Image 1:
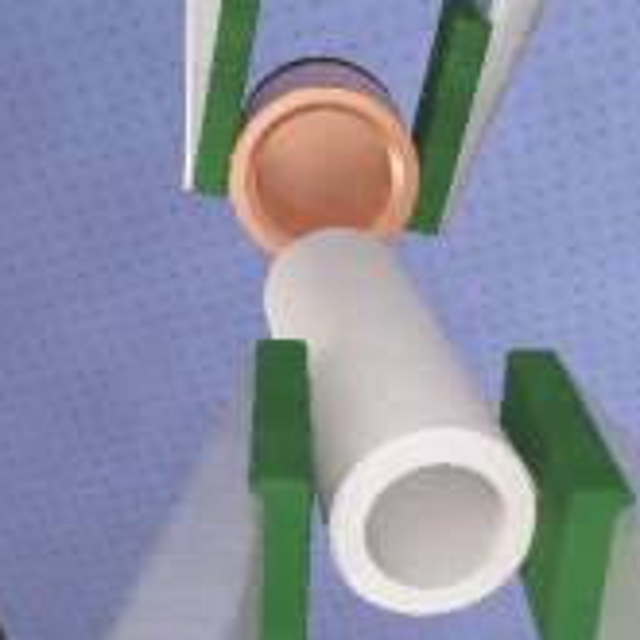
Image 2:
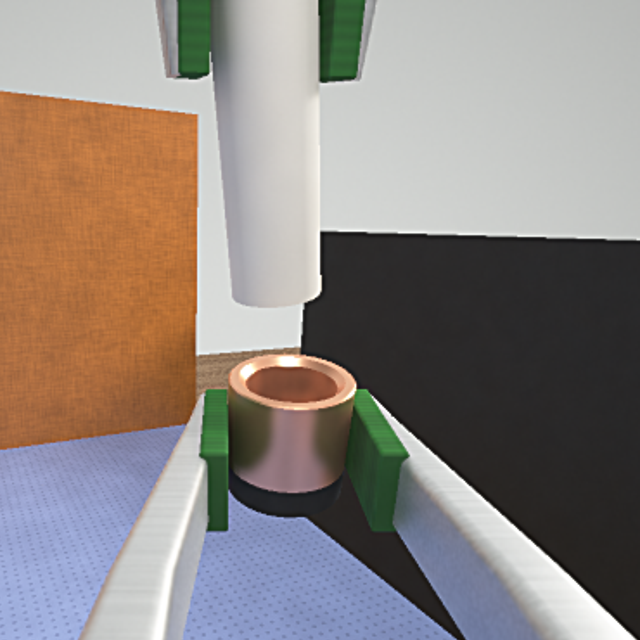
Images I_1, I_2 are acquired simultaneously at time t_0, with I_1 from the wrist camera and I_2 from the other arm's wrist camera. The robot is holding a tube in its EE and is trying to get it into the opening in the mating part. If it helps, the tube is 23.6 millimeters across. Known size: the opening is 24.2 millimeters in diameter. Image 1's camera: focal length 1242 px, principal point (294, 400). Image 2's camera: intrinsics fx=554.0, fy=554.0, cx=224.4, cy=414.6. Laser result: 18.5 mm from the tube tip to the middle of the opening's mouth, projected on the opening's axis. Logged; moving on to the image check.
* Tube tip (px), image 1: (335, 296)
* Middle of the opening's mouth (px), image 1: (324, 182)
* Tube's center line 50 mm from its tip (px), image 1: (391, 425)
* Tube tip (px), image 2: (275, 292)
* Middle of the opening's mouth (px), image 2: (291, 378)
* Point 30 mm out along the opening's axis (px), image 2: (301, 262)
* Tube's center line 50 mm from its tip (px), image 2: (265, 74)
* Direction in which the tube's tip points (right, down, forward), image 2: [0.09, 0.86, 0.49]
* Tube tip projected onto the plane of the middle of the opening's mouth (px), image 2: (271, 356)
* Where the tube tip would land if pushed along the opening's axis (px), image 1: (331, 262)
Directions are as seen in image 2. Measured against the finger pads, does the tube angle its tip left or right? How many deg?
Right, 6.3°
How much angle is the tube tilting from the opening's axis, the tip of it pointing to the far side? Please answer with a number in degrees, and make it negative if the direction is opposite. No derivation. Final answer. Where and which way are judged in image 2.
1.4
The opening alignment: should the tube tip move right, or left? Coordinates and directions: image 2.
Right
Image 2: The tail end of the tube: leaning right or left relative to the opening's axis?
Left
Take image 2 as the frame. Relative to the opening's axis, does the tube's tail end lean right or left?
Left
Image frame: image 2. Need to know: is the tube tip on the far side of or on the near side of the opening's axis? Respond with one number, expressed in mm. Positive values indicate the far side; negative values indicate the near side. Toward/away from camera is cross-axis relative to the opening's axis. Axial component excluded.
13.5
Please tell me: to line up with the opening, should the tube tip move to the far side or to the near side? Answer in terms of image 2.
Near side
